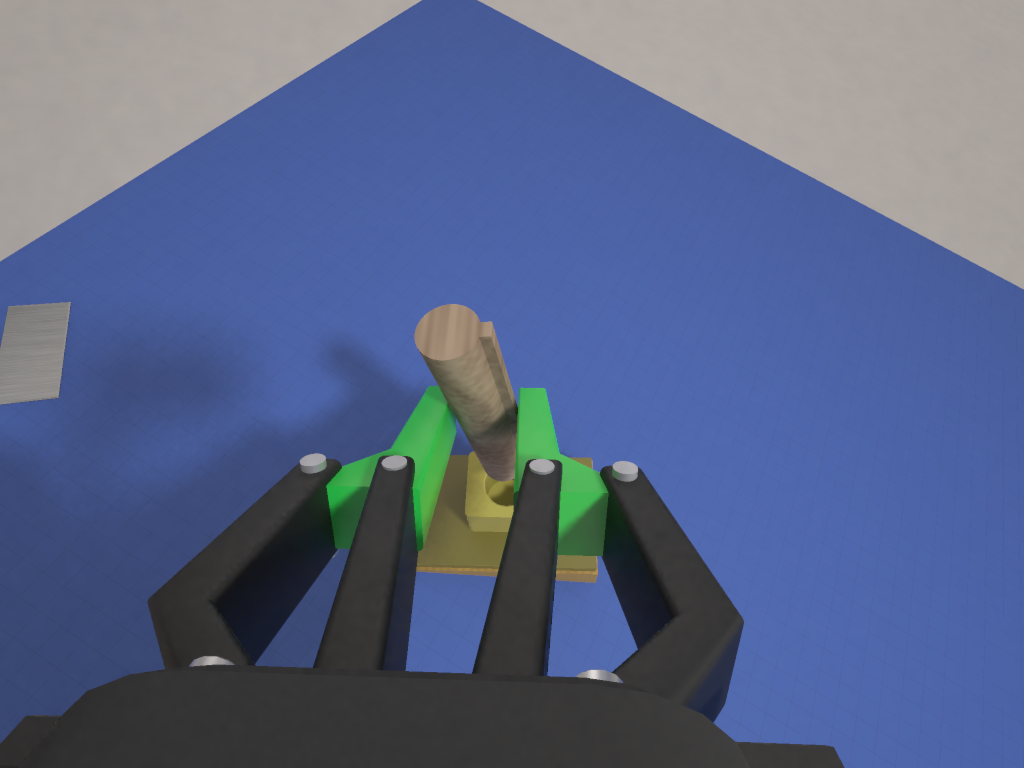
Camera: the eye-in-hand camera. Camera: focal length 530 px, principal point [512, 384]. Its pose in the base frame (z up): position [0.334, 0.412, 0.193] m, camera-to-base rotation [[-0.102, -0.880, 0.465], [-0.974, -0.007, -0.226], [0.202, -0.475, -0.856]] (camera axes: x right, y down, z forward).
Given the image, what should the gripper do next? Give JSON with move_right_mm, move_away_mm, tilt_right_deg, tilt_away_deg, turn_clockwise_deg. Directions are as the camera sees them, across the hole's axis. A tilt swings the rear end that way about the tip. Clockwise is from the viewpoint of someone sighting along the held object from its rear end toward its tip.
{"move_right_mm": 0.4, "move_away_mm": -0.8, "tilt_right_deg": 7, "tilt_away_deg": 0, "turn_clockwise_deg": 0}
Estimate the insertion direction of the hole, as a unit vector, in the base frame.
[-0.03, -0.21, -0.98]
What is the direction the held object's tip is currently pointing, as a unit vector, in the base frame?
[-0.04, -0.34, -0.94]
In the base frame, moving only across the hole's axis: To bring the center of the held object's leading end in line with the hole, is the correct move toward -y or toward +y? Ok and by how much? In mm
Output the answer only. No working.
0 mm
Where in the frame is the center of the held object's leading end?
[503, 460]
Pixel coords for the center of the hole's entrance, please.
[506, 483]
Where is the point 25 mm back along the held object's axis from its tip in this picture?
[489, 428]
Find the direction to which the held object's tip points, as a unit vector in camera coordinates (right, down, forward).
[0.14, 0.48, 0.86]
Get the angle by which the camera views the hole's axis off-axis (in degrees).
18.8
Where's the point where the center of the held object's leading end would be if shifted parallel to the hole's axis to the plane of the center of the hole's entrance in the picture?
[505, 481]
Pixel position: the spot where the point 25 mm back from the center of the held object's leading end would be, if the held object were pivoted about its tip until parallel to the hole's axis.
[501, 428]
